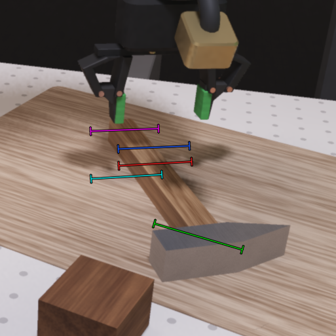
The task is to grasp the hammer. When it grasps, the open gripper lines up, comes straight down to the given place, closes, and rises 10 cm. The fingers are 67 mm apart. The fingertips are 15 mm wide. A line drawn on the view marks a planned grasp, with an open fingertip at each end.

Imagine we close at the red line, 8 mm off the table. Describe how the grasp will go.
It swings in the fingers, since they grip too far from its center of mass.
